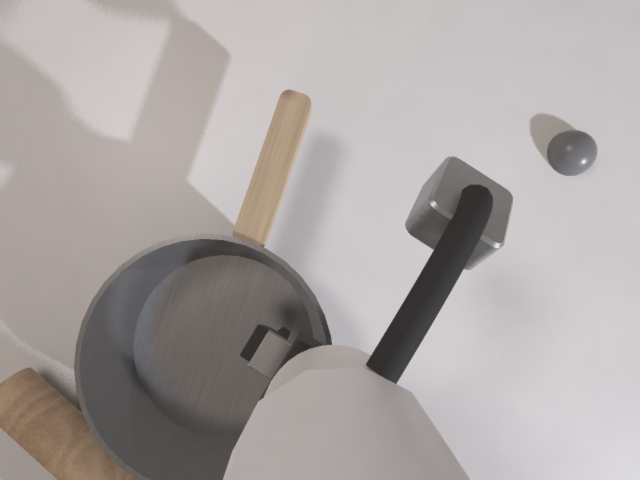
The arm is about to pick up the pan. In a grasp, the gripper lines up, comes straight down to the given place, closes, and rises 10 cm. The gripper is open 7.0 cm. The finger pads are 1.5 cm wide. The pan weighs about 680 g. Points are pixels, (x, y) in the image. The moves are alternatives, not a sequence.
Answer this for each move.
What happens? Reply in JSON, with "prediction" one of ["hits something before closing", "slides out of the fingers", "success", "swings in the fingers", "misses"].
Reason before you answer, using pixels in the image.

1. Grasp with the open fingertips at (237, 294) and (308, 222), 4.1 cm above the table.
Way in: clear.
The fingers overlap it by 1.6 cm from their tips.
Width at the pads: 1.0 cm
Once gripped, the pads press on it about 15° from head-on.
Weight: about 680 g
Center of mass: (221, 342), 7.4 cm horizontally from the middle of where it's gripped
That's more twist than the pads can resist.
Answer: {"prediction": "swings in the fingers"}

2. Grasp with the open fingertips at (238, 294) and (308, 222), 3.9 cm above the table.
Way in: clear.
The fingers overlap it by 1.8 cm from their tips.
Width at the pads: 1.0 cm
Once gripped, the pads press on it about 15° from head-on.
Weight: about 680 g
Center of mass: (221, 342), 7.4 cm horizontally from the middle of where it's gripped
That's more twist than the pads can resist.
Answer: {"prediction": "swings in the fingers"}
